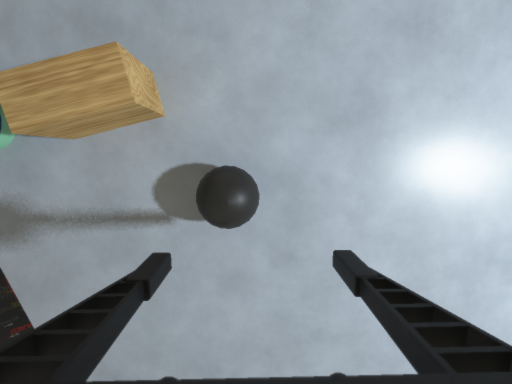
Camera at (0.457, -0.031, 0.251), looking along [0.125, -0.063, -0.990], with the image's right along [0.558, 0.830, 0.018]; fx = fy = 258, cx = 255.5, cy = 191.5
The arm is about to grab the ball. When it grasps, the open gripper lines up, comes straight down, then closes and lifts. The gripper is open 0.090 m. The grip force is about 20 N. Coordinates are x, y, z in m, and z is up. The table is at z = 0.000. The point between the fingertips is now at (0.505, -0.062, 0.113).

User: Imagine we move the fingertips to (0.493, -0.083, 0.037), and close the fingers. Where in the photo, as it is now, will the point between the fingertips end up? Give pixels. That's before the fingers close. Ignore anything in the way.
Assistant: (223, 225)

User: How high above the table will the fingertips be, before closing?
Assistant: 0.037 m

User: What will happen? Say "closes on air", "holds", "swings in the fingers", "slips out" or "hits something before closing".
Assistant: slips out
